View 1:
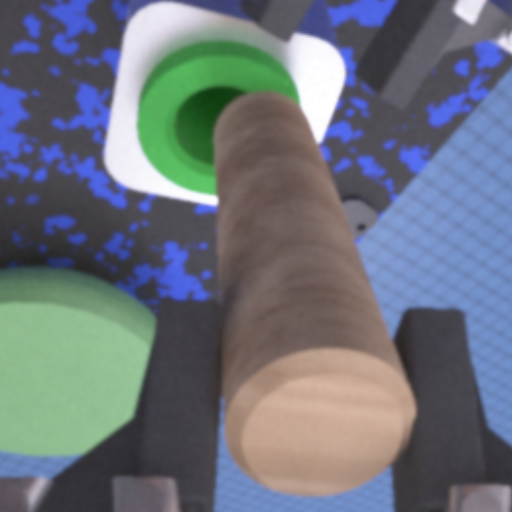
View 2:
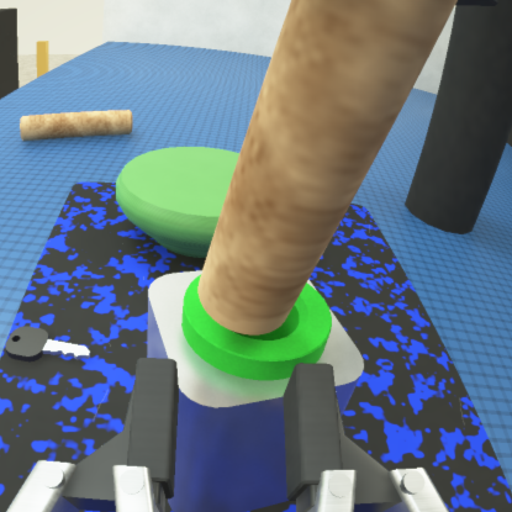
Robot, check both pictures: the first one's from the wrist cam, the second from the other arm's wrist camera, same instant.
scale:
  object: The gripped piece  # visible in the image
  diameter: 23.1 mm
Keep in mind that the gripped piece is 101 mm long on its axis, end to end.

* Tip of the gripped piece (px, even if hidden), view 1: (263, 136)
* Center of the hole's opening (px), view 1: (221, 132)
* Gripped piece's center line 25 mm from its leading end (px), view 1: (271, 179)
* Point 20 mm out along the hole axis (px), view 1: (223, 182)
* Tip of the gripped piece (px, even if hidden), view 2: (242, 300)
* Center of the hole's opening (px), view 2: (259, 305)
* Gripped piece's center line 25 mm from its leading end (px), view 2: (274, 227)
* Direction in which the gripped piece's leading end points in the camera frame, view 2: [-0.24, 0.57, 0.79]
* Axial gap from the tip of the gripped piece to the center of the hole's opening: 7.8 mm
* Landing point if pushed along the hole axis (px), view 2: (238, 324)
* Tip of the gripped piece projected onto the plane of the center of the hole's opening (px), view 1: (261, 118)
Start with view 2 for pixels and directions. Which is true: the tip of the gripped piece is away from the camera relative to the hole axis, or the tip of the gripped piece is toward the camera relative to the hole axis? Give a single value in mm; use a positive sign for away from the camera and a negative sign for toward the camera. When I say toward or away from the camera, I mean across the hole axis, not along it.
-9.4
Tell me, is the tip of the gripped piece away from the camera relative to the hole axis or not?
No
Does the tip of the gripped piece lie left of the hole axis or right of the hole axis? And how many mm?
4.5 mm left
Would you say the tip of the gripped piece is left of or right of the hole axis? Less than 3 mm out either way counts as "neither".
Left
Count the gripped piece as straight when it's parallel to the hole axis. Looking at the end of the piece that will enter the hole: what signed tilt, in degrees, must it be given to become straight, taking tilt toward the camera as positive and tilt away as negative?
11°
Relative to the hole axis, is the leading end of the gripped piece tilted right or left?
Left
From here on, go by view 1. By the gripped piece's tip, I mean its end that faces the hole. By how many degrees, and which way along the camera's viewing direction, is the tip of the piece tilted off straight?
14° away from the camera
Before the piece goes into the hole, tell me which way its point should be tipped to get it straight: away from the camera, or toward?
Toward
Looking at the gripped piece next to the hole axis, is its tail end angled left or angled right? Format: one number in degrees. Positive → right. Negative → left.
+1
